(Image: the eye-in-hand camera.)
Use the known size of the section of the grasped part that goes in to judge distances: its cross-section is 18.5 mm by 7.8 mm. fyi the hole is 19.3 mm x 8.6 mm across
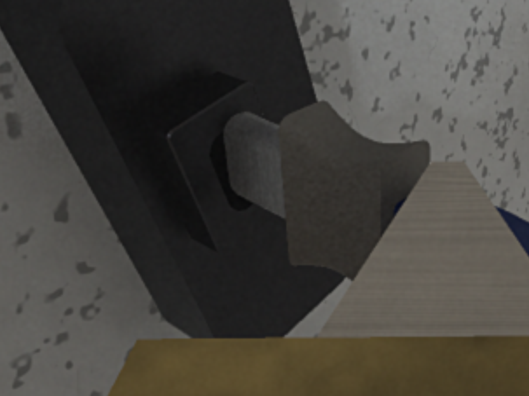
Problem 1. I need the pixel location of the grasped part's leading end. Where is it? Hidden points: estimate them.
(241, 153)
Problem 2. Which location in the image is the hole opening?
(236, 171)
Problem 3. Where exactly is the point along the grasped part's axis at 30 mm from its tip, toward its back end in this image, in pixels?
(350, 205)
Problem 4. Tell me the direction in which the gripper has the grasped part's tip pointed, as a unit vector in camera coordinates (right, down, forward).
[-0.80, -0.35, 0.49]
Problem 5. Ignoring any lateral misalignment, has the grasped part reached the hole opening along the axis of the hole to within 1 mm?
Yes
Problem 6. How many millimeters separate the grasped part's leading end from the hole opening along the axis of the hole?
0.6 mm
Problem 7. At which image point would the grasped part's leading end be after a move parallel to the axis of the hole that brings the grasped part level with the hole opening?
(239, 152)
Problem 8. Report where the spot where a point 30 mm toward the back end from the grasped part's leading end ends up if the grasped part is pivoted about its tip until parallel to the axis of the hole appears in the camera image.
(348, 199)
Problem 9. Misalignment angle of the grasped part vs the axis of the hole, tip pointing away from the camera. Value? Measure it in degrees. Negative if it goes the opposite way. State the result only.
-2
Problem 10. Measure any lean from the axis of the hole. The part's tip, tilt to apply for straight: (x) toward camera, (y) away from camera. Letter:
y
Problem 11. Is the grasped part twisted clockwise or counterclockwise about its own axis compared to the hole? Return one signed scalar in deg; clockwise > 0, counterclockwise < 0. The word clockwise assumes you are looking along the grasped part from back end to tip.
12
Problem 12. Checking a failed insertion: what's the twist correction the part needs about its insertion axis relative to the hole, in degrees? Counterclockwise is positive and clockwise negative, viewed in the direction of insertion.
12°
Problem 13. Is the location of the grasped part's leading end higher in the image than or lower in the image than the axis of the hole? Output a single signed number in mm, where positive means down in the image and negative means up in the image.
-3.8
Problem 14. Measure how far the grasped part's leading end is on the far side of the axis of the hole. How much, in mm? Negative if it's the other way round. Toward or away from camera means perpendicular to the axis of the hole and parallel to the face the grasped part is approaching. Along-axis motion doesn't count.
-1.3
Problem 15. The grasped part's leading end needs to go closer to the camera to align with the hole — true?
No
